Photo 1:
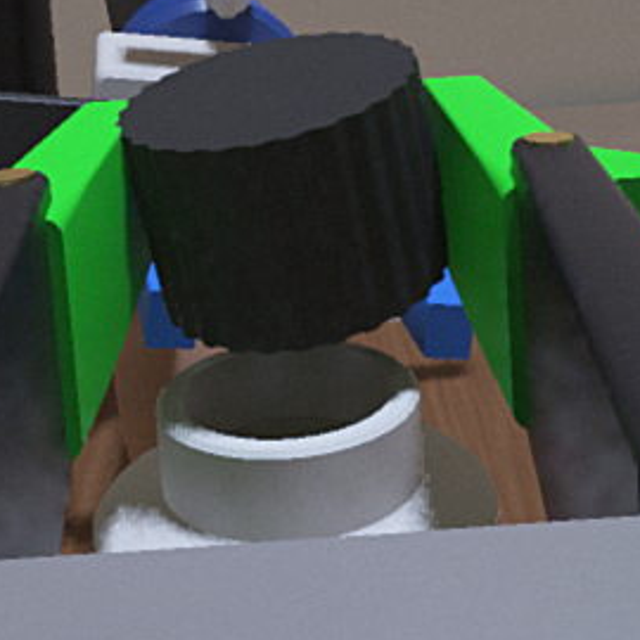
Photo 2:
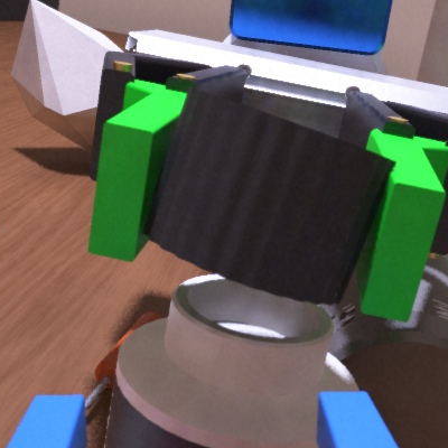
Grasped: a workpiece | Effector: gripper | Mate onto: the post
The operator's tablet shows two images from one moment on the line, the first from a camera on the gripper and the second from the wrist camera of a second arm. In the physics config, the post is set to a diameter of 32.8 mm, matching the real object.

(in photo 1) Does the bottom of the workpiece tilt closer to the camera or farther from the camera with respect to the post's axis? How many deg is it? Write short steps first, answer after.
If it were straight, the workpiece would be seen about 71° from end-on
It's seen about 62° from end-on
Its rear end leans 71 - 62 = 9° closer to the camera, so its bottom points farther from the camera
=> 9° farther

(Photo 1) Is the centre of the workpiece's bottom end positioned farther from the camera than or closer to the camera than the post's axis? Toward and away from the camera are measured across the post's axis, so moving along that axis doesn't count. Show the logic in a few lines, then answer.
Photo 1: bottom at (308, 268), post at (287, 388)
Photo 2: bottom at (242, 261), post at (253, 305)
Let g be the gap along the axis, d the offset away from photo 1's camera, and s the offset to the right in photo 1
s ≈ 3.8 mm
In photo 1 it looks 14.7 mm out along the axis: 0.91 g + 0.41 d - 0.01 s = 14.7
In photo 2 it looks 7.3 mm out along the axis: 0.92 g - 0.39 d = 7.3
Solving: g = 11.9 mm, d = 9.4 mm
=> Farther

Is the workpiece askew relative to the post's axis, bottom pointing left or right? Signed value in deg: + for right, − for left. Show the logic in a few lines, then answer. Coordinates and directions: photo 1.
Bottom at (308, 268)
20 mm back along its center line: (275, 129)
If it were straight, that would be at (297, 119)
The difference has a component of 22.5 px left
At about 7.82 px/mm, that's 22.5 / 7.82 = 2.9 mm
Its rear end leans asin(2.9 / 20) = 8° that way, so its bottom points right
=> 8
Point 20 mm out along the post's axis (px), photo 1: (275, 232)
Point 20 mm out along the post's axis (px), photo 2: (274, 210)
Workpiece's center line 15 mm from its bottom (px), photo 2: (270, 184)
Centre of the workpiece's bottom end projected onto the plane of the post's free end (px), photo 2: (230, 320)
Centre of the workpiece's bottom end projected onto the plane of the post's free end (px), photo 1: (314, 355)
